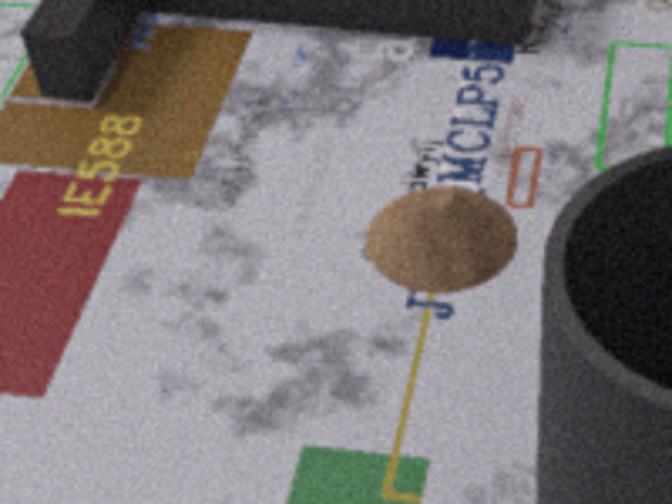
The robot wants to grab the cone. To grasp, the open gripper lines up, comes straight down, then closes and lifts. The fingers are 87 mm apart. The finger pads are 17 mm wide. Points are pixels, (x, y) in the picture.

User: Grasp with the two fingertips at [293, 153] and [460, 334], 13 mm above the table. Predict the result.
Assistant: The fingers miss it, and close on air.
